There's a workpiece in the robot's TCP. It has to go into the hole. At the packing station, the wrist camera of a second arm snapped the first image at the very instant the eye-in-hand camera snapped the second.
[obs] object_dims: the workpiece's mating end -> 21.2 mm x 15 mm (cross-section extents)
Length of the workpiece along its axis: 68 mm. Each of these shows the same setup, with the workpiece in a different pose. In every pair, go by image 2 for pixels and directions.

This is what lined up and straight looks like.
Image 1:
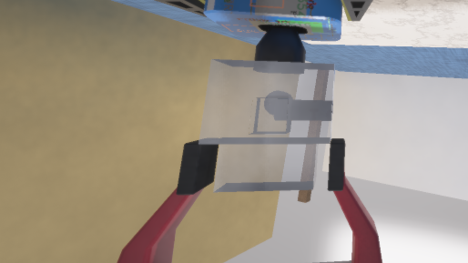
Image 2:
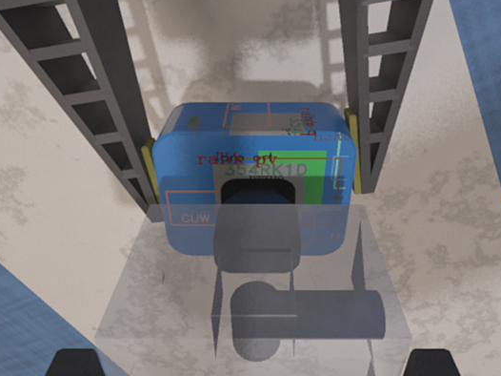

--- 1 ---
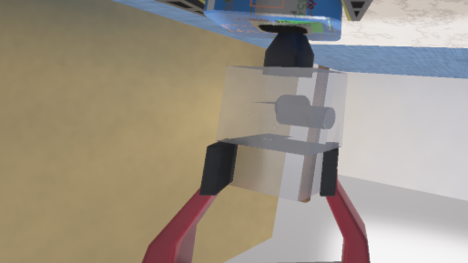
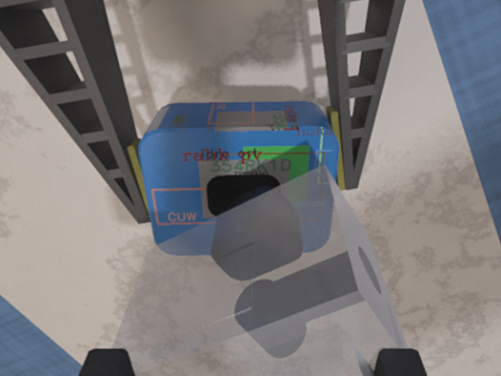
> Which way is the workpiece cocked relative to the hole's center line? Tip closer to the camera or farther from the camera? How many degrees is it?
closer, 3°
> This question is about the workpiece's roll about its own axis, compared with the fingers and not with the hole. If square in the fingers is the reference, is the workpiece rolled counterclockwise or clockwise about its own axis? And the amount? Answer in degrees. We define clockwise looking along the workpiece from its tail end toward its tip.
counterclockwise, 31°
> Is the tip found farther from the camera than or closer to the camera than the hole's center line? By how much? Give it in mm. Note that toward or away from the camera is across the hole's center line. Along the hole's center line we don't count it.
0 mm
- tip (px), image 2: (258, 201)

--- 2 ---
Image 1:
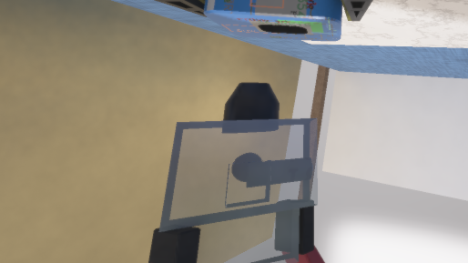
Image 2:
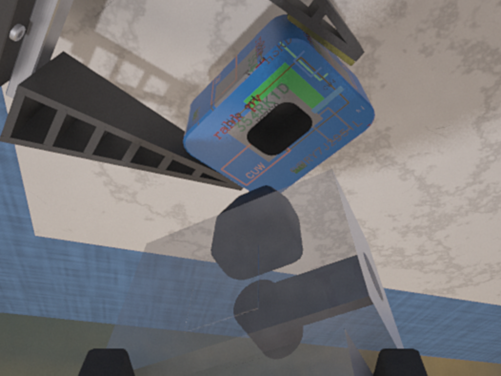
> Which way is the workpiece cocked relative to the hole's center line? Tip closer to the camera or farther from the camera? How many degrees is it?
farther, 10°
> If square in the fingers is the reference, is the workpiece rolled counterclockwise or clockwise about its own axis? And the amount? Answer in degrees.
counterclockwise, 27°
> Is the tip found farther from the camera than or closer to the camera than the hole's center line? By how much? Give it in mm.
farther, 5 mm
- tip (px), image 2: (258, 201)

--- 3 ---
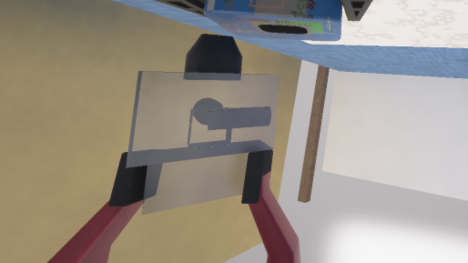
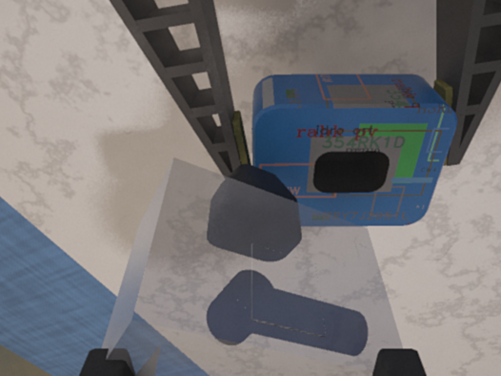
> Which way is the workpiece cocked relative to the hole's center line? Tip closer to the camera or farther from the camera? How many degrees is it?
closer, 5°
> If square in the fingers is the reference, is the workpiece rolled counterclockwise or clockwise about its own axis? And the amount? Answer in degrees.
clockwise, 29°
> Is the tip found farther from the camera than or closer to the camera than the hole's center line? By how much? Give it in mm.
closer, 7 mm
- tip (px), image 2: (254, 179)

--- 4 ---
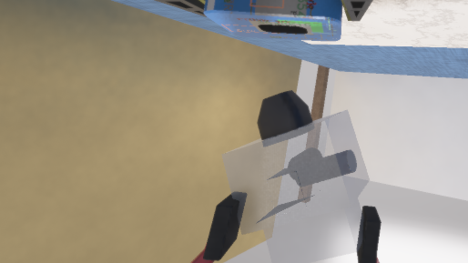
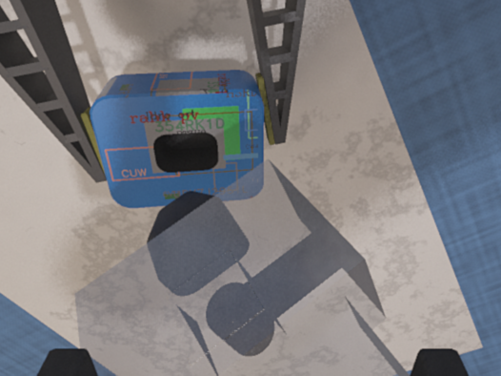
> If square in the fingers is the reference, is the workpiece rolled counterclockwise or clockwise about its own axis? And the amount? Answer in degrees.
counterclockwise, 23°
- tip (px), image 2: (181, 210)
